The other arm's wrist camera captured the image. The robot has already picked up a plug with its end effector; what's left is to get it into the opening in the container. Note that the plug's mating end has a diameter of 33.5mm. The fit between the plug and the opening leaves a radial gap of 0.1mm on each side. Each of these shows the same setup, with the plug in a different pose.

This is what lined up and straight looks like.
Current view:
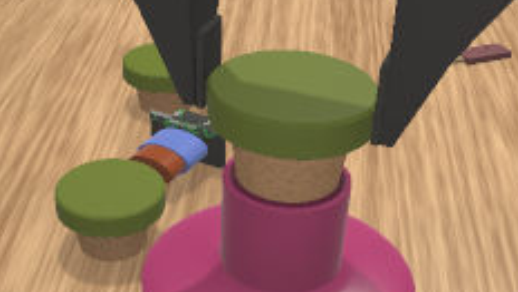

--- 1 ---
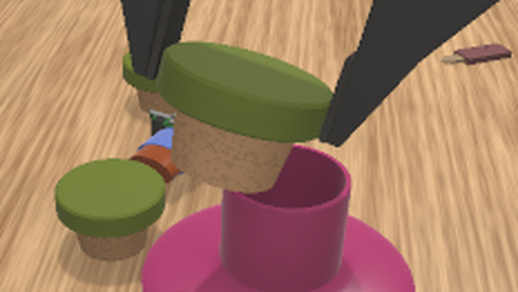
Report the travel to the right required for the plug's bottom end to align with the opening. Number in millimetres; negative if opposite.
18.2
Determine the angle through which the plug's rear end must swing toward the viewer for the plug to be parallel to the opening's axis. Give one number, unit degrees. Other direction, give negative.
10
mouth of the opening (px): [287, 175]
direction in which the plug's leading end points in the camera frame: [-0.26, 0.79, 0.55]

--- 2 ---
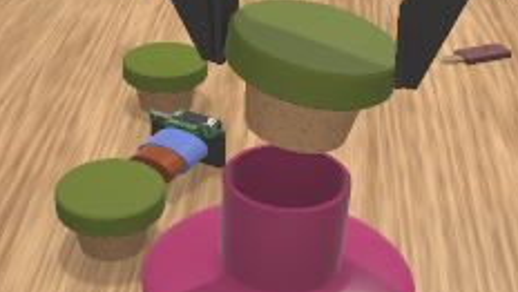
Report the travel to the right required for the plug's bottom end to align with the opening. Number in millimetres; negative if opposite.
-1.3
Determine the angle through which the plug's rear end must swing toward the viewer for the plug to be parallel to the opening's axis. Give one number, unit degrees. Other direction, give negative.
-1
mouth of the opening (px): [287, 175]
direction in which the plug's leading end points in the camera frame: [-0.15, 0.68, 0.72]

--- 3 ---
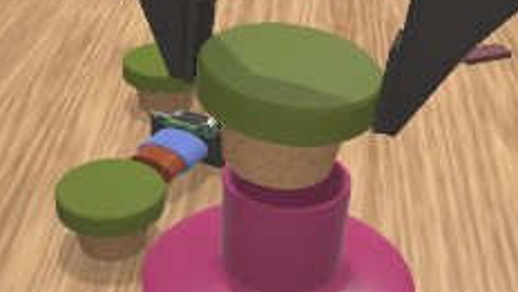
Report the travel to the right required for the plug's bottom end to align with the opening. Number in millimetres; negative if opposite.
3.1
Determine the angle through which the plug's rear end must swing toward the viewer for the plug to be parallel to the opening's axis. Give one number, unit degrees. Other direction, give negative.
-3
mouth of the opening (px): [287, 175]
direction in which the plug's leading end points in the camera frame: [-0.09, 0.67, 0.74]

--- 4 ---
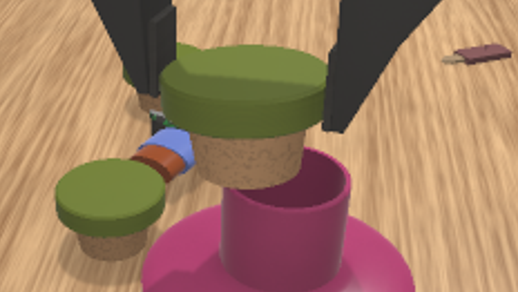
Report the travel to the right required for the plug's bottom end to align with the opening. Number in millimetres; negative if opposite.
11.3
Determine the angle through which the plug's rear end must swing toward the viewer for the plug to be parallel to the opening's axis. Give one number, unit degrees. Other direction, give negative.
5
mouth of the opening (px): [287, 175]
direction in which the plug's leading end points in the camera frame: [0.04, 0.78, 0.63]

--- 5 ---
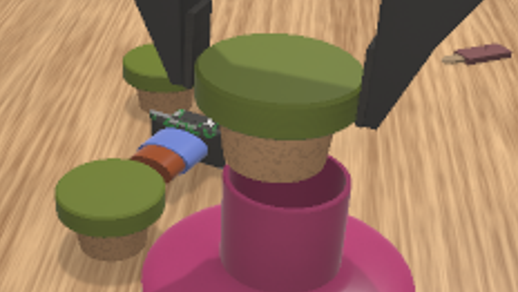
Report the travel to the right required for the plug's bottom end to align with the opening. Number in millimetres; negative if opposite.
4.1
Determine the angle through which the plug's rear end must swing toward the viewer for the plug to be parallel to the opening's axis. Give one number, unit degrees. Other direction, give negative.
-1
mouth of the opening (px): [287, 175]
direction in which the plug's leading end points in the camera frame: [-0.03, 0.71, 0.71]

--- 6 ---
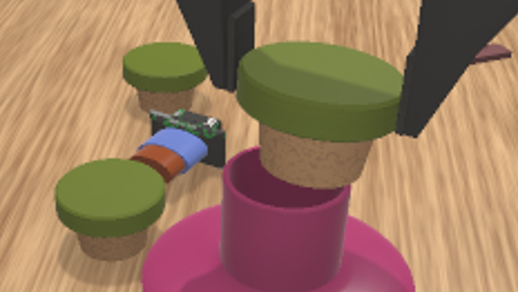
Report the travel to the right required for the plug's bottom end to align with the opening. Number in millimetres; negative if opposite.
-6.5
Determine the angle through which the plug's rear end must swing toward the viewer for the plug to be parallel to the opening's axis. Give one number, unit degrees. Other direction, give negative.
3
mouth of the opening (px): [287, 175]
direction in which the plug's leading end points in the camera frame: [-0.07, 0.75, 0.66]
